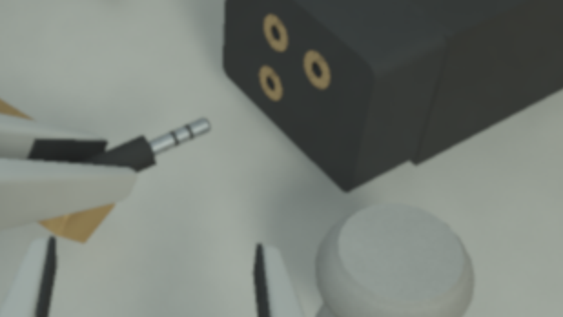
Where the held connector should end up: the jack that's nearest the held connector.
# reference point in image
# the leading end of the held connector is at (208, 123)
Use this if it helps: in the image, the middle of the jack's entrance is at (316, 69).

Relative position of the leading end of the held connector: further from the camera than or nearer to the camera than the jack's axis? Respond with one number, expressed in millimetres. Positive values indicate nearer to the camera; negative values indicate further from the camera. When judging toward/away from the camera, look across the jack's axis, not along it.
-0.2
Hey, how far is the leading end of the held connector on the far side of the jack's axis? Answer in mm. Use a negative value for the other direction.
0.2
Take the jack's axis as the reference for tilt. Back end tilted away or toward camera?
away
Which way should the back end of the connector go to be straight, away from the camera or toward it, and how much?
Toward the camera, 10 degrees.
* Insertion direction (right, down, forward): [0.84, -0.41, 0.35]
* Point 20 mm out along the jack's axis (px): (243, 102)
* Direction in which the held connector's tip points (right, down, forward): [0.89, -0.41, 0.18]
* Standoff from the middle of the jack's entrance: 29.6 mm
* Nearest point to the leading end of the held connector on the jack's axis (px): (206, 119)
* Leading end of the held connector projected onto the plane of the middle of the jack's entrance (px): (318, 74)
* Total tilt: 10°
